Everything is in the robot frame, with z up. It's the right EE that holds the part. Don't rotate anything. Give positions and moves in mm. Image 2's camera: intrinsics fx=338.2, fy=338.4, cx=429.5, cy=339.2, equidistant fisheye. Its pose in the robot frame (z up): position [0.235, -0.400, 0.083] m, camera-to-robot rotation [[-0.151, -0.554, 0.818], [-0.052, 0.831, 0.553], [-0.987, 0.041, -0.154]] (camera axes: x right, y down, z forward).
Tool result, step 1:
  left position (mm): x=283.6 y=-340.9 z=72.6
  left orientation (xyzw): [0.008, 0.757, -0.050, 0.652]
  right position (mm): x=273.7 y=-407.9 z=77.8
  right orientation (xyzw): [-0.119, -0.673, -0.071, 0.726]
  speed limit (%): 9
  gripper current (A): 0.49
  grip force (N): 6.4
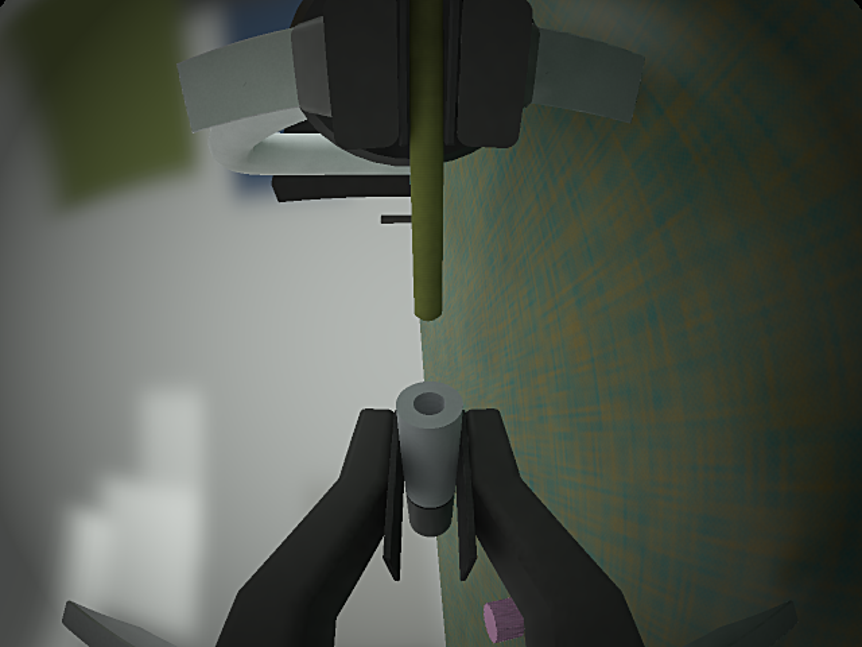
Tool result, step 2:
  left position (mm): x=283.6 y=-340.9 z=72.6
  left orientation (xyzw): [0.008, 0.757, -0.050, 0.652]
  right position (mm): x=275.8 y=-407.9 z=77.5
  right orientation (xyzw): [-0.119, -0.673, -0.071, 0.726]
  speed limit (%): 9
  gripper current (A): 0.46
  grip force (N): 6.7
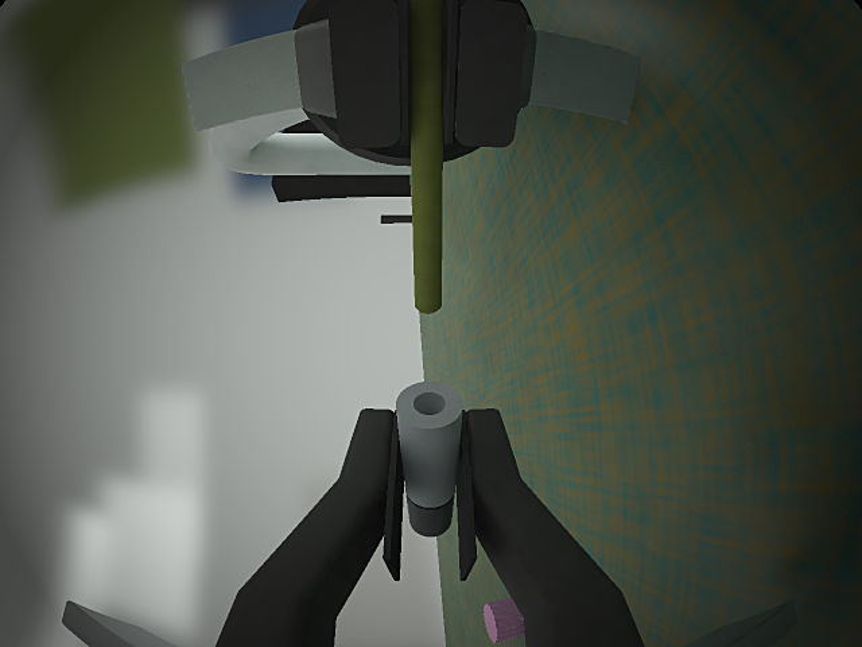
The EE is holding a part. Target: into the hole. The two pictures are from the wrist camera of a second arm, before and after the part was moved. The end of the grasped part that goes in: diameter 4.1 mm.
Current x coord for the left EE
283.6

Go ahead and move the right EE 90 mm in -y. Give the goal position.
x=275.8 y=-497.9 z=77.5

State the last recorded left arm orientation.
[0.008, 0.757, -0.050, 0.652]
